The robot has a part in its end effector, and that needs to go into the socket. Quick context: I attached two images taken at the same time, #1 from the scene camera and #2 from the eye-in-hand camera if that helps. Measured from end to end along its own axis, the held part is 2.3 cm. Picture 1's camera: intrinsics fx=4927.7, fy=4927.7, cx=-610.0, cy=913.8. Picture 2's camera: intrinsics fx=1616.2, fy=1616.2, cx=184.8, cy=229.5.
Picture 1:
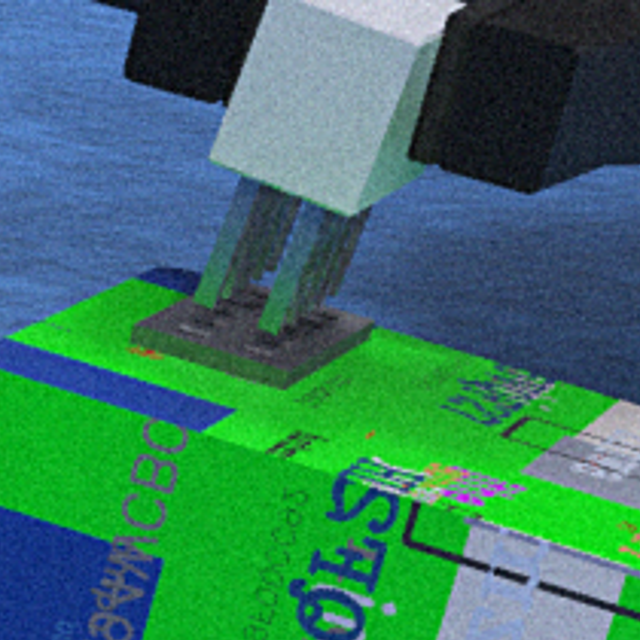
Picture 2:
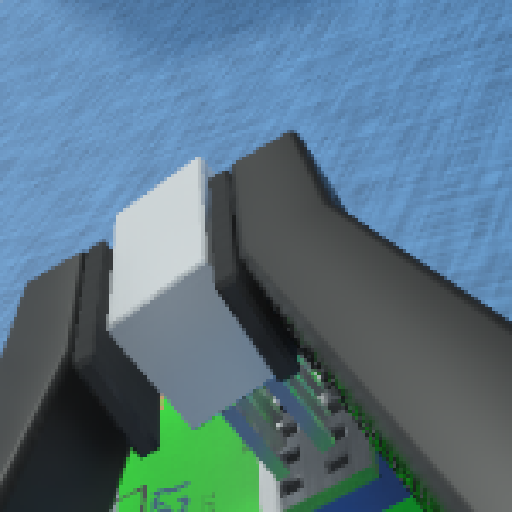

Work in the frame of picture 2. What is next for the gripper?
Tilt the part's rear end 5 degrees to the right, pivoting on its leading end. Then push it straight in.

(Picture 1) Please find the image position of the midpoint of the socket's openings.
(257, 321)

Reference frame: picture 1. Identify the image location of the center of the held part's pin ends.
(266, 298)

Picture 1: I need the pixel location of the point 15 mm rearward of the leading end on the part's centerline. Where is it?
(341, 108)

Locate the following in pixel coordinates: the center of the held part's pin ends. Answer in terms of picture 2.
(297, 406)

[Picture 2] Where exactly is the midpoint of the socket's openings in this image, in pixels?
(308, 419)

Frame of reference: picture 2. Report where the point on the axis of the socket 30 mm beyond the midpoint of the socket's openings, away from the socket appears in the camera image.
(150, 183)

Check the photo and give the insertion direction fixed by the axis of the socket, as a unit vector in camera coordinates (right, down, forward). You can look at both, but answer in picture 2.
[0.53, 0.78, 0.33]

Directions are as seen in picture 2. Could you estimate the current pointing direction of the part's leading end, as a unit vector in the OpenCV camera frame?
[0.60, 0.73, 0.32]

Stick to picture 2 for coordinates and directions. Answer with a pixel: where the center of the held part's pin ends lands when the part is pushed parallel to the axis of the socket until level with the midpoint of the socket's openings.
(307, 420)

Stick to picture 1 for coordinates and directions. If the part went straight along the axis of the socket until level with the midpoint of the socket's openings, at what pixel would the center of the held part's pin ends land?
(259, 322)
